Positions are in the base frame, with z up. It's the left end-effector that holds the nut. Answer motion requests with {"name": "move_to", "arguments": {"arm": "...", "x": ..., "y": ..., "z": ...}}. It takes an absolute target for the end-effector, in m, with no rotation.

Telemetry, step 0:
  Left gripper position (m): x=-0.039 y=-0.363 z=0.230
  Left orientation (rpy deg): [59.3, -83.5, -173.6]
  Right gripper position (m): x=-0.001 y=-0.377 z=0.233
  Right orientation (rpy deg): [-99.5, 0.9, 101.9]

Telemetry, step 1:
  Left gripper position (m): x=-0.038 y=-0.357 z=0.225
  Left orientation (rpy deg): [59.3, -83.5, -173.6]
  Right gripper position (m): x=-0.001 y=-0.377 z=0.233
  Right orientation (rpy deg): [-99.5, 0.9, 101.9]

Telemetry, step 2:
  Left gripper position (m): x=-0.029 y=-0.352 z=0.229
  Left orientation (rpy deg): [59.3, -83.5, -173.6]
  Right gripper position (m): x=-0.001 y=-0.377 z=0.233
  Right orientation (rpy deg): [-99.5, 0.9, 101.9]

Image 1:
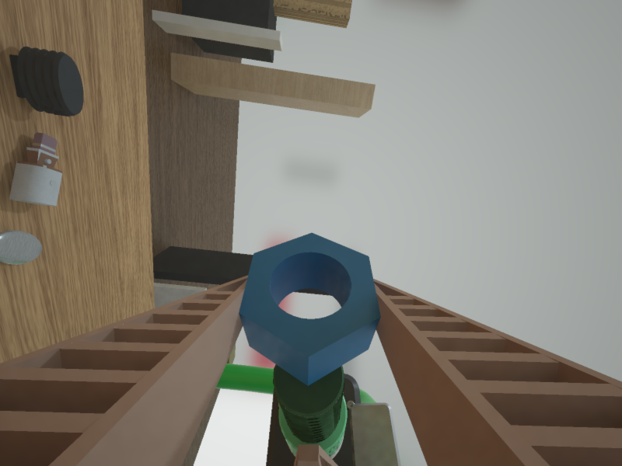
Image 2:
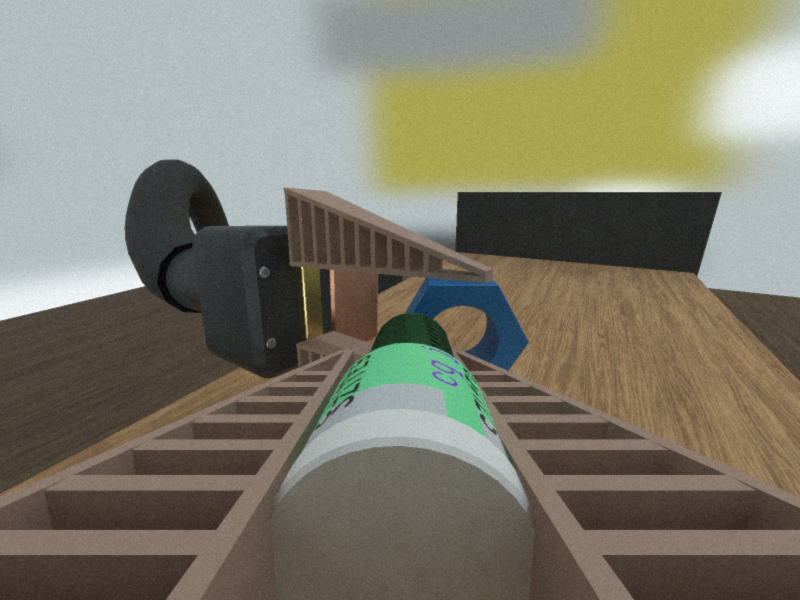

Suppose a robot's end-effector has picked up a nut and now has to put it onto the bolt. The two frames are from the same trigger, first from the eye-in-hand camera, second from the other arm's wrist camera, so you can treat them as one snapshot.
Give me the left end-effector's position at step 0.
x=-0.039 y=-0.363 z=0.230

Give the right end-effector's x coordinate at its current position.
-0.001
